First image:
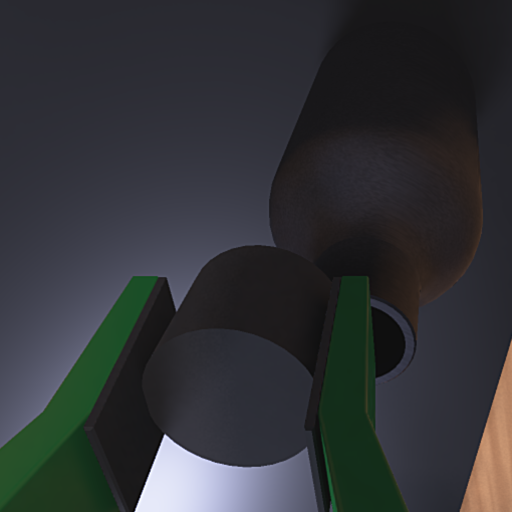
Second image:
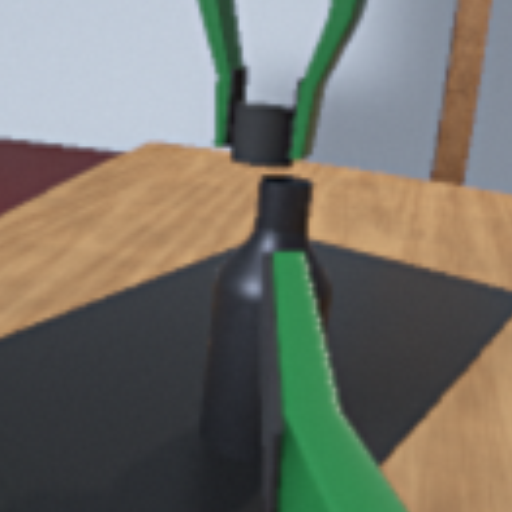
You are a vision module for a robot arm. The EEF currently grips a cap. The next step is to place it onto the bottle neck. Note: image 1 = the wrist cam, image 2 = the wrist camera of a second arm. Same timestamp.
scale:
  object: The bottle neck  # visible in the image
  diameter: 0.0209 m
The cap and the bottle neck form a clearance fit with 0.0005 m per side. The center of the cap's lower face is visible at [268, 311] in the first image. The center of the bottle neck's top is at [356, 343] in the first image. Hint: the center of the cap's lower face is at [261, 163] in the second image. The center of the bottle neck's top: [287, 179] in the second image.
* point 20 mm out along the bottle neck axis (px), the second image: [293, 128]
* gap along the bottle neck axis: 3.0 mm
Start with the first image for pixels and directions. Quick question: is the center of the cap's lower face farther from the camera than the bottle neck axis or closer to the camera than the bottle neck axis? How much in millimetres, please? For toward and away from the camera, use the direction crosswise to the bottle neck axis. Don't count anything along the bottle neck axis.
closer, 4.7 mm
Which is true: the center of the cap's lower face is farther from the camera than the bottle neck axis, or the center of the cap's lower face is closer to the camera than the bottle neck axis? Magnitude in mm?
closer, 4.7 mm
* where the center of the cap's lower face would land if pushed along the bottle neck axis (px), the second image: [260, 170]
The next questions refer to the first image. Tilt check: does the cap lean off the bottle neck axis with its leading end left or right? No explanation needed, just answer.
right
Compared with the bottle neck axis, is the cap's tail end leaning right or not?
no
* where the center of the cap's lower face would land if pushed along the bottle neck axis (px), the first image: [272, 301]
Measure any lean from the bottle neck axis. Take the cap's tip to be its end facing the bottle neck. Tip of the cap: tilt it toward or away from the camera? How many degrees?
Toward, 3°
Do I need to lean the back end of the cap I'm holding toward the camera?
No.
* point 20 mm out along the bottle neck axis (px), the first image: [343, 424]
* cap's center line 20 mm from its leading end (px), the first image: [238, 388]
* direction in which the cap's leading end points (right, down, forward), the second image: [-0.11, 0.95, 0.30]
